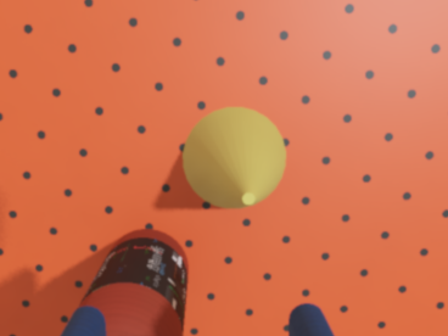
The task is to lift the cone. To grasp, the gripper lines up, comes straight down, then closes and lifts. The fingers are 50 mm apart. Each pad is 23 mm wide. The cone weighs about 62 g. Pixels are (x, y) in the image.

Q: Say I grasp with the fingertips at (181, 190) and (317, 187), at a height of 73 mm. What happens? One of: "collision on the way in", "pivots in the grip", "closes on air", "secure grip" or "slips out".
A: secure grip
